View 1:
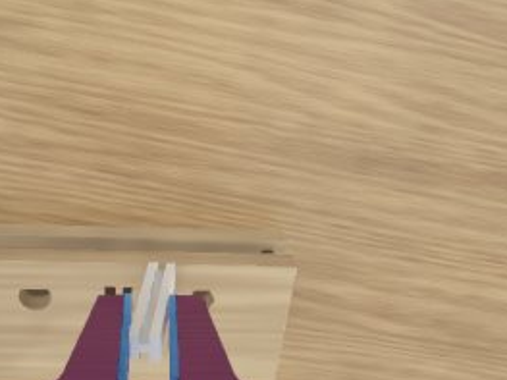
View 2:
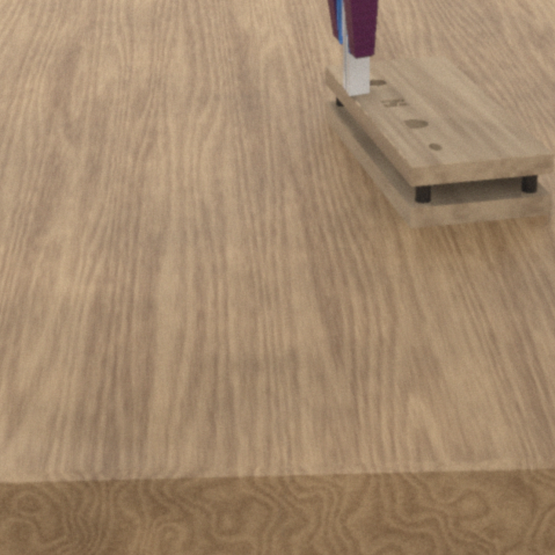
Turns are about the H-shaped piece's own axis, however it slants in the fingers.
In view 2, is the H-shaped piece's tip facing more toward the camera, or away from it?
away
